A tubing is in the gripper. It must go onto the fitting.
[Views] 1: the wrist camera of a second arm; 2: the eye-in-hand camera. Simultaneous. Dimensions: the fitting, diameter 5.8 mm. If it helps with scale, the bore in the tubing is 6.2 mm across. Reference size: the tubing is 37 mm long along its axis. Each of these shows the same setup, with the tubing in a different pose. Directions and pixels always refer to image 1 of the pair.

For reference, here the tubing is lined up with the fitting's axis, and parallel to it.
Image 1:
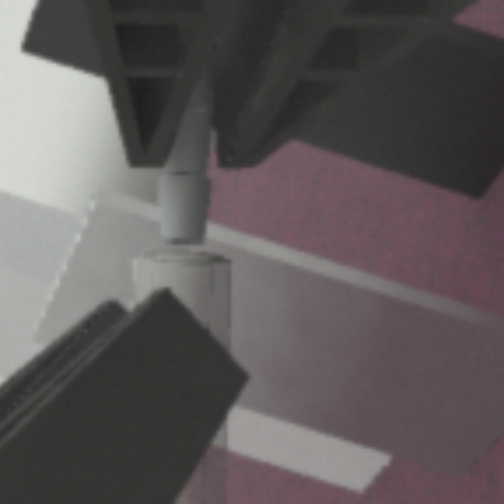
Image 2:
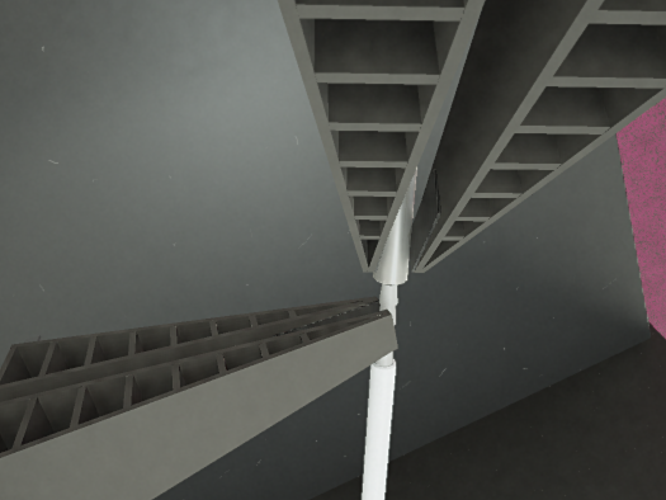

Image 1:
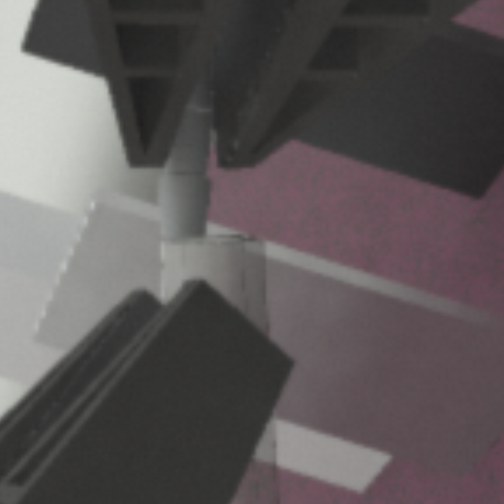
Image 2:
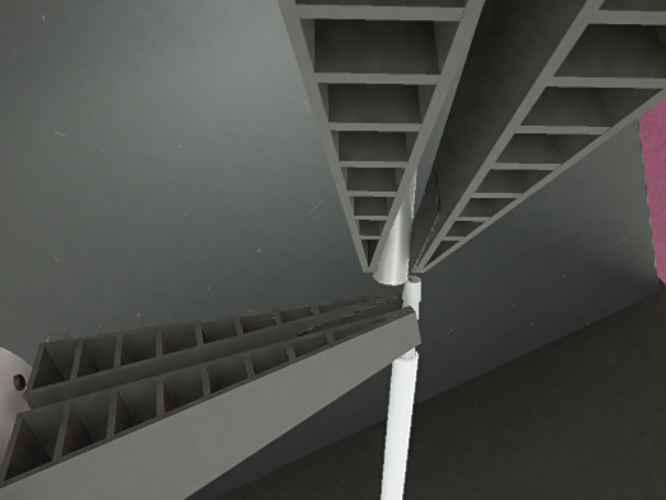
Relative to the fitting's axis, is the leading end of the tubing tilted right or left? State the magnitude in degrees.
left, 5°

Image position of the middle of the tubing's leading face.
(211, 240)

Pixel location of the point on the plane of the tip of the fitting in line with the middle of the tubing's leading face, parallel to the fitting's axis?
(212, 233)

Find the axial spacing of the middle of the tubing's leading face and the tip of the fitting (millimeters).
0.6 mm

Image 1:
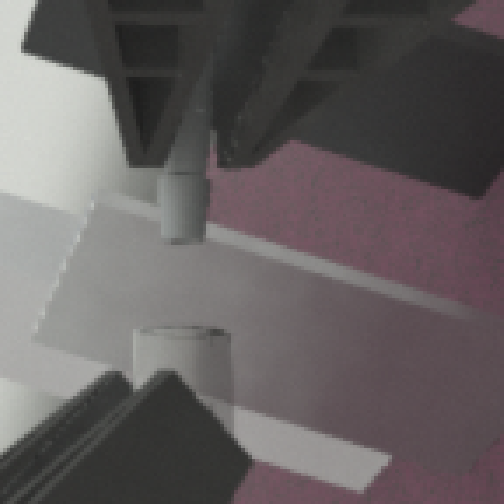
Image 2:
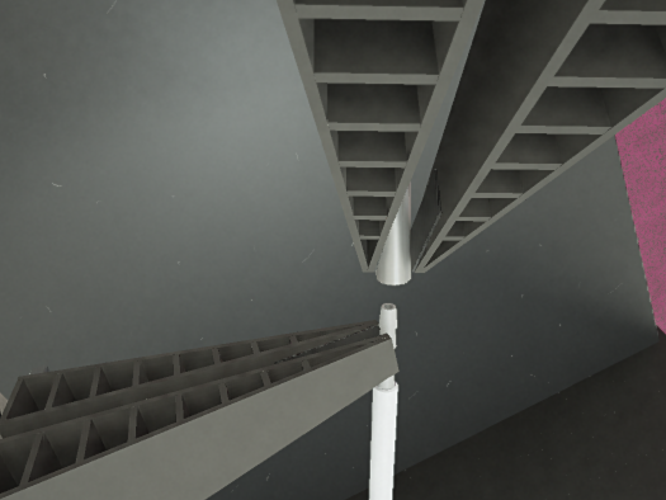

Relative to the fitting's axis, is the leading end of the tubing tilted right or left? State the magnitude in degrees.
left, 2°

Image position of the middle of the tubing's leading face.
(182, 331)

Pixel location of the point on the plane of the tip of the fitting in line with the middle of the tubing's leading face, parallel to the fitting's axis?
(185, 244)

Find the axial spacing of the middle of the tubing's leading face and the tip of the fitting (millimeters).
9.4 mm

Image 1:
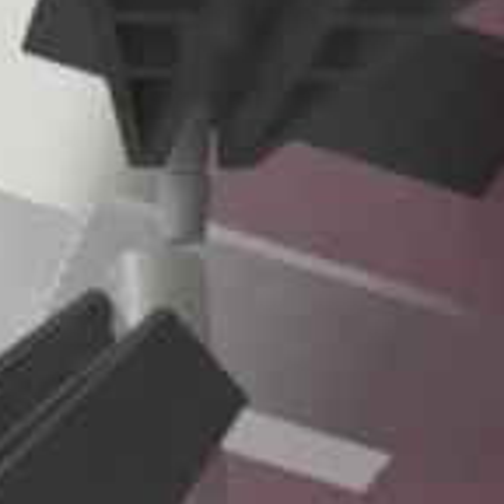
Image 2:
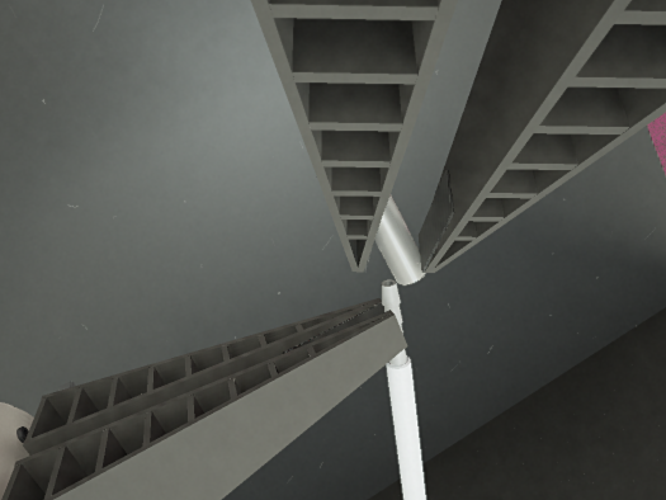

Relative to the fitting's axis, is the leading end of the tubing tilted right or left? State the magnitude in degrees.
left, 6°

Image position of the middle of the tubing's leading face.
(156, 265)

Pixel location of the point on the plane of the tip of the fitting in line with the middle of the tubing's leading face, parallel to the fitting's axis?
(157, 250)

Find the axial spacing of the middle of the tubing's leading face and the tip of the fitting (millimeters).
1.8 mm

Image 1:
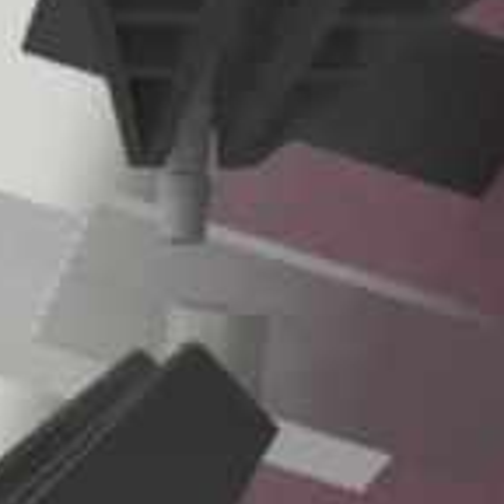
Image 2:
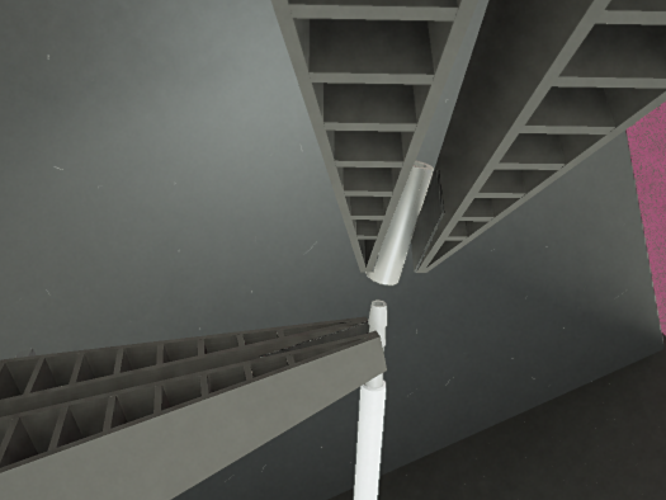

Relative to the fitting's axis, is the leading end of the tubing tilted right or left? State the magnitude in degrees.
right, 4°

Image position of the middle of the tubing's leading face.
(219, 308)

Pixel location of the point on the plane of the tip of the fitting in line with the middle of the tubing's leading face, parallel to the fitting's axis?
(221, 247)

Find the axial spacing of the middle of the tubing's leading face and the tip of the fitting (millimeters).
6.6 mm

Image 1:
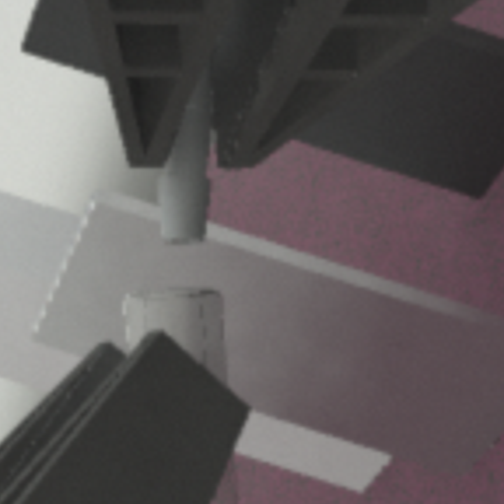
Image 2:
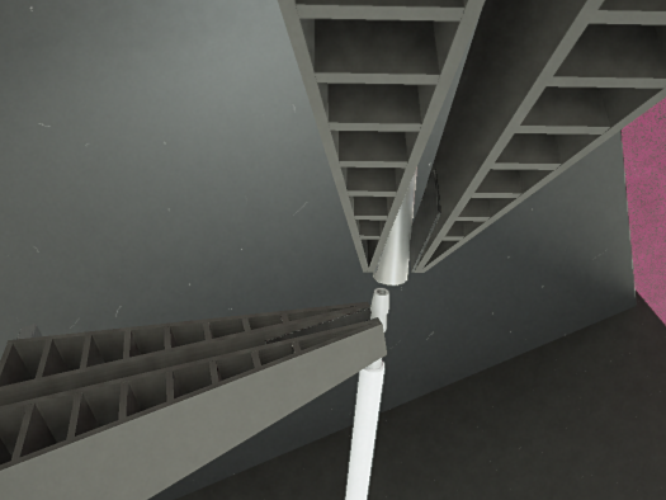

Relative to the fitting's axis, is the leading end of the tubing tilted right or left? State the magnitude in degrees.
left, 6°

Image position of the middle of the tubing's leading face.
(172, 293)

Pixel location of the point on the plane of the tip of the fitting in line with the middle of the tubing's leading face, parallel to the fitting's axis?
(174, 244)

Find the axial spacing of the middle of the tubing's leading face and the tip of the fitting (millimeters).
5.4 mm
